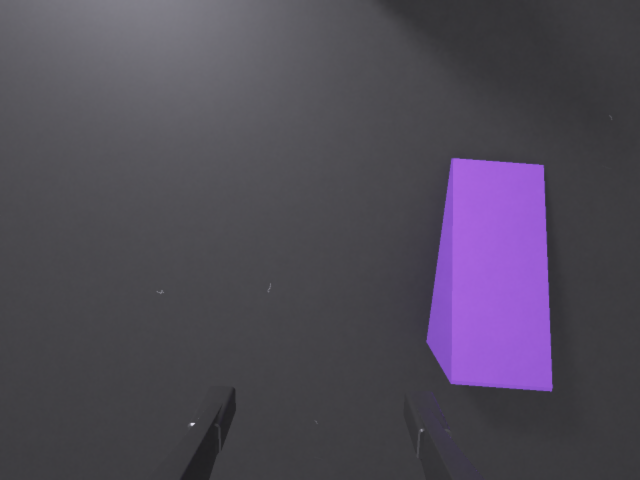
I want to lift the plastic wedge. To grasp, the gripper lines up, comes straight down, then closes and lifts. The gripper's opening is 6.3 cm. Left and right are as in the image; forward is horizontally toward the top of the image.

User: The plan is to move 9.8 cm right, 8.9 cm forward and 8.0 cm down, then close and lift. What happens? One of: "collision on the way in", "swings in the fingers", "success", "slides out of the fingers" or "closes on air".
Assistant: closes on air
